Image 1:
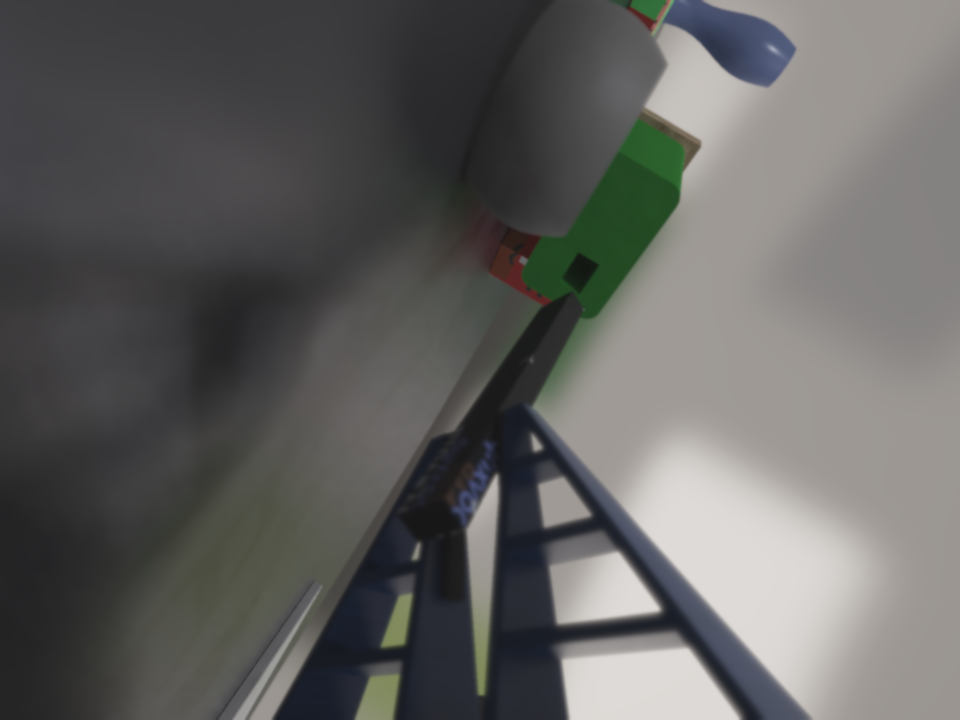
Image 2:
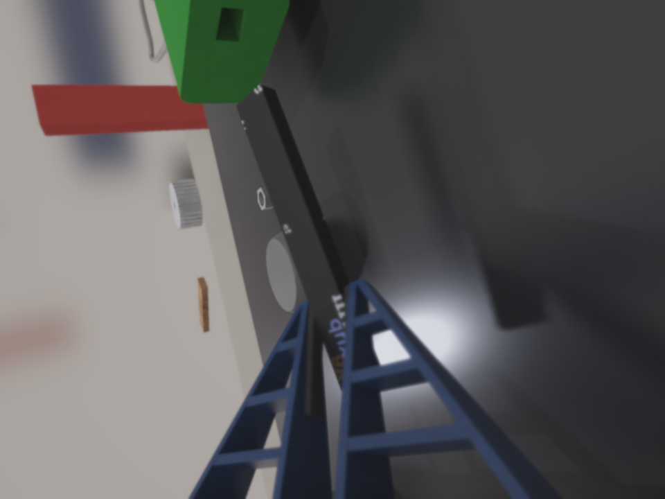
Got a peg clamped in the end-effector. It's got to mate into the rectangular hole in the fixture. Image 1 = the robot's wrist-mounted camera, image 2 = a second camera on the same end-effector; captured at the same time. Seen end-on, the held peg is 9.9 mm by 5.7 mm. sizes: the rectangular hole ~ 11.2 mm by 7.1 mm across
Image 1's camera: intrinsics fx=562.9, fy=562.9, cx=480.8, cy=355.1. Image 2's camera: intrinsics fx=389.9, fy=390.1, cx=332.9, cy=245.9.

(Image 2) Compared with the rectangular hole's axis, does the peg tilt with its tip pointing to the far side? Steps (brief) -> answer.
Tip at (255, 97)
50 mm back along its center line: (320, 271)
If it were straight, that would be at (311, 272)
The difference has a component of 2.1 px to the far side
At about 0.6 px/mm, that's 2.1 / 0.6 = 3.5 mm
Its tail end leans asin(3.5 / 50) = 4° that way, so its tip points to the near side
Answer: no
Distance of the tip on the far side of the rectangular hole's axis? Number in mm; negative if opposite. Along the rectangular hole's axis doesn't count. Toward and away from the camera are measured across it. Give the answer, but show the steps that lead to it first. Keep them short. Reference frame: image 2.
Image 2: tip at (255, 97), rectangular hole at (231, 25)
Image 1: tip at (562, 308), rectangular hole at (579, 273)
Let g be the gap along the axis, d the offset away from image 2's camera, and s the offset to the right in image 2
s ≈ 0.3 mm
In image 2 it looks 17.4 mm out along the axis: 0.73 g + 0.68 d = 17.4
In image 1 it looks 9.7 mm out along the axis: 0.44 g - 0.87 d + 0.23 s = 9.7
Solving: g = 23.2 mm, d = 0.7 mm
Answer: 0.7
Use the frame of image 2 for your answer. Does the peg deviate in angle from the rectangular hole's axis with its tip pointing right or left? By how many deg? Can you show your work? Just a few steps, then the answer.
Tip at (255, 97)
50 mm back along its center line: (320, 271)
If it were straight, that would be at (311, 272)
The difference has a component of 9.9 px right
At about 4.02 px/mm, that's 9.9 / 4.02 = 2.5 mm
Its tail end leans asin(2.5 / 50) = 3° that way, so its tip points left
Answer: left, 3°
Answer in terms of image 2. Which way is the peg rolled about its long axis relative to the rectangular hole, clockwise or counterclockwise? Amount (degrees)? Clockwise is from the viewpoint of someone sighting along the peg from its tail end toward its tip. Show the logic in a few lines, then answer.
Across its tip, its midline runs from (243, 107) to (267, 86)
Matched to the rectangular hole, that would run from (251, 108) to (260, 86)
So it's rolled about 28° clockwise
Answer: clockwise, 28°
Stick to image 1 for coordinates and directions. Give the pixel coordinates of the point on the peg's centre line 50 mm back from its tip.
(498, 411)
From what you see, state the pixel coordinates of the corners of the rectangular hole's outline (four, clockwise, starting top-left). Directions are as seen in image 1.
(578, 252), (599, 264), (579, 294), (559, 282)
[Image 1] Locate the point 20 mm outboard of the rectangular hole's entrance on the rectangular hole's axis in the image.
(565, 304)
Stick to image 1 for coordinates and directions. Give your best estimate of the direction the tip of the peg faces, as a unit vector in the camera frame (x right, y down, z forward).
[0.36, -0.46, 0.82]
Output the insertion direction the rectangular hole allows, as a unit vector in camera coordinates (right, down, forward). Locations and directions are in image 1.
[0.31, -0.52, 0.79]
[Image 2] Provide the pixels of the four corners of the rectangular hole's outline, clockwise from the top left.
(221, 7), (247, 9), (239, 41), (215, 40)
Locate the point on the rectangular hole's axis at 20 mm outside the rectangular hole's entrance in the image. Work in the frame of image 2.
(250, 86)
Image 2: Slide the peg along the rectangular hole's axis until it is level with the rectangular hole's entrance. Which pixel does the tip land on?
(232, 26)
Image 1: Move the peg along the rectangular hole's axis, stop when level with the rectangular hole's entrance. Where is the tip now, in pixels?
(578, 271)
